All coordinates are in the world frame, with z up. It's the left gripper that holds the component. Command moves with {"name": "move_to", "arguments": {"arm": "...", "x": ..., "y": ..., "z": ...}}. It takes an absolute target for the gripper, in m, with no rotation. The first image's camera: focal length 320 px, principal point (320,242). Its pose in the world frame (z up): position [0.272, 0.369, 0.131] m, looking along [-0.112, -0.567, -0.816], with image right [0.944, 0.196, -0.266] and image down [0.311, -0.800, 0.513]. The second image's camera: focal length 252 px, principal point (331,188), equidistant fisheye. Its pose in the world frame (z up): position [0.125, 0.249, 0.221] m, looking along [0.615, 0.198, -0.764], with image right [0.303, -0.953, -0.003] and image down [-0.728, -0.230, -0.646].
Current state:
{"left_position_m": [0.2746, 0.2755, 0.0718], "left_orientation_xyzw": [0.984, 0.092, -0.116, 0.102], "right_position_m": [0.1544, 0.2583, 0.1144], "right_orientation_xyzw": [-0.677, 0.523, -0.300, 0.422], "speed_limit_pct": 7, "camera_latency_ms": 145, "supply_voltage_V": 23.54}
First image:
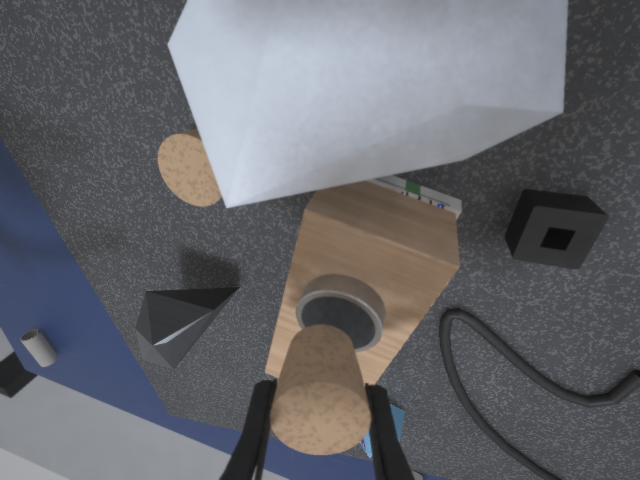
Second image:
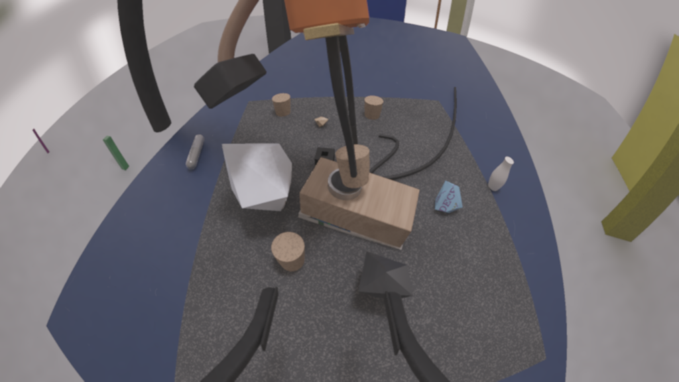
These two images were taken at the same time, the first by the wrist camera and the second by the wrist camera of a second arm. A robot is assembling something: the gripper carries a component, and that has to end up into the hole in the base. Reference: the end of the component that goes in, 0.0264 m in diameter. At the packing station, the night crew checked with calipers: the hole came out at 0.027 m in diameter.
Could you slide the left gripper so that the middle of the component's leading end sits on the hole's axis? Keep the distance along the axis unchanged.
{"name": "move_to", "arguments": {"arm": "left", "x": 0.2769, "y": 0.2846, "z": 0.0725}}
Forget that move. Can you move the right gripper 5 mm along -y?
{"name": "move_to", "arguments": {"arm": "right", "x": 0.1544, "y": 0.2533, "z": 0.1144}}
